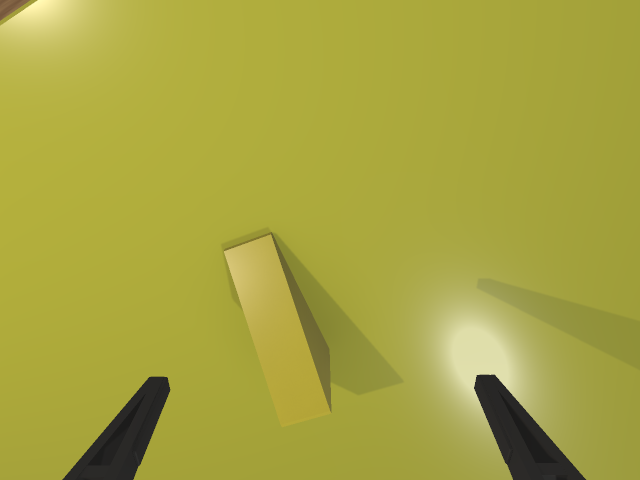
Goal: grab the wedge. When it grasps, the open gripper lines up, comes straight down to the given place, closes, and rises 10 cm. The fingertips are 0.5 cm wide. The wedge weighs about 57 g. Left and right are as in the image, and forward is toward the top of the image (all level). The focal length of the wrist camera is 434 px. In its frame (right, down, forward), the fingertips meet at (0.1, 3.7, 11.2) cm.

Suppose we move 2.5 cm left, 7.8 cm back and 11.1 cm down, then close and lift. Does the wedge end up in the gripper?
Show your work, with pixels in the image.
Open fingertips: (208, 338) and (347, 337)
Their height above the table: 1.3 cm
Way in: clear.
The fingers overlap it by 2.6 cm from their tips.
Width at the pads: 3.0 cm
Once gripped, the pads press on it about 15° from head-on.
Weight: about 57 g
Center of mass: (287, 337), 0.4 cm horizontally from the middle of where it's gripped
The pads can hold that.
Answer: Yes.
